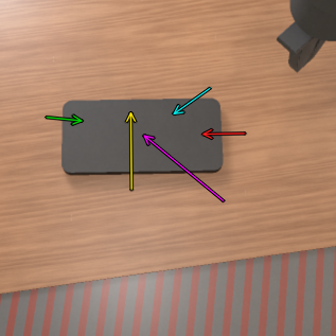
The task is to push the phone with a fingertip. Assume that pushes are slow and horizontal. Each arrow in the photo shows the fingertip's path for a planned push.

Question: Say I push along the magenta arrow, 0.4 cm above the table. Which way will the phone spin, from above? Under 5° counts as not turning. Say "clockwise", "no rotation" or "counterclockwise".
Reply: counterclockwise
